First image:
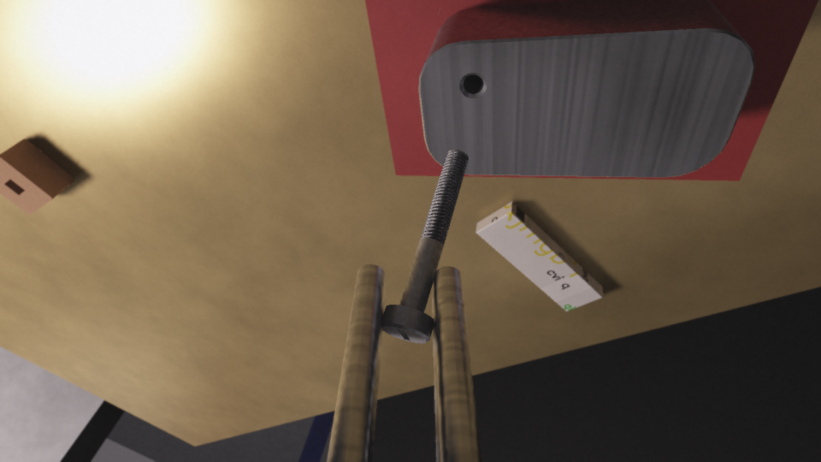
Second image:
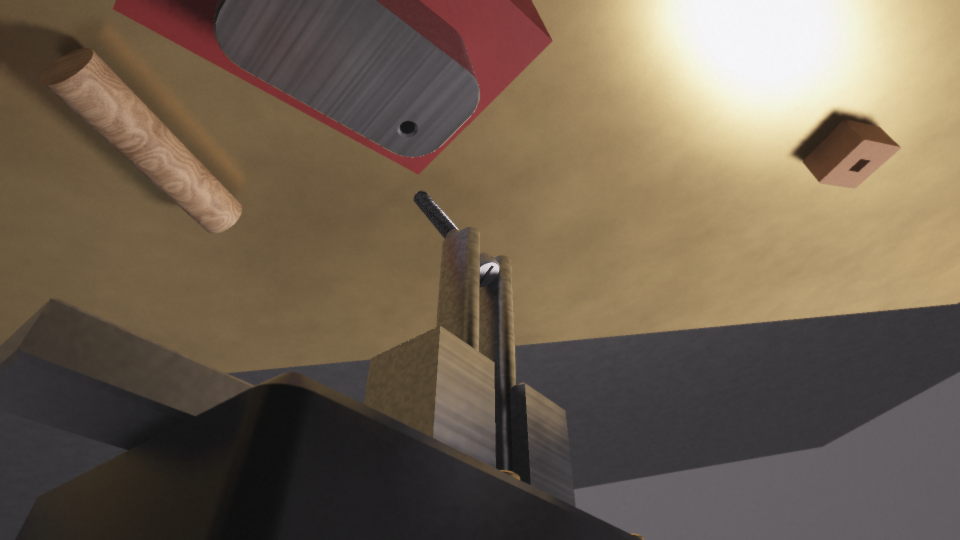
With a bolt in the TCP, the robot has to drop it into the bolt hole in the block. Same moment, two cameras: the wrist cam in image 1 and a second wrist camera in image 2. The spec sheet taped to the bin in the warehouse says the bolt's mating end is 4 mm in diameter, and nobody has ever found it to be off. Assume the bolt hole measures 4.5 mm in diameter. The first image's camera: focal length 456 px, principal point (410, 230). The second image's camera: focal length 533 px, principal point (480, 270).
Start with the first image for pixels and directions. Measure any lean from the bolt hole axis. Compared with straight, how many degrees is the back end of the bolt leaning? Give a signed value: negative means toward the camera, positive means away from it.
+20°
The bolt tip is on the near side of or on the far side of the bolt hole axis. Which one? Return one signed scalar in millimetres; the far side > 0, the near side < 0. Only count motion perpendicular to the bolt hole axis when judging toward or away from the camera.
0
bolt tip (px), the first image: (458, 156)
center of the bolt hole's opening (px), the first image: (472, 85)
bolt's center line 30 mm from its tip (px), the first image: (409, 317)
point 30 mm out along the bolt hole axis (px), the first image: (455, 163)
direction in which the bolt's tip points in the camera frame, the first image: [0.28, -0.86, 0.42]
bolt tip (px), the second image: (420, 196)
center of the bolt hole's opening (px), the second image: (407, 129)
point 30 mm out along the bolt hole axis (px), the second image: (421, 203)
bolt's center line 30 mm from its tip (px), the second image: (479, 267)
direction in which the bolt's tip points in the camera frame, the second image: [-0.51, -0.61, 0.61]
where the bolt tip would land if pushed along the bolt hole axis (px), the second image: (407, 128)
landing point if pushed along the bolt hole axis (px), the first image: (473, 86)
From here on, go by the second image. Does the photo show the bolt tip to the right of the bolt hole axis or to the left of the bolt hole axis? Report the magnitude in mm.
0 mm
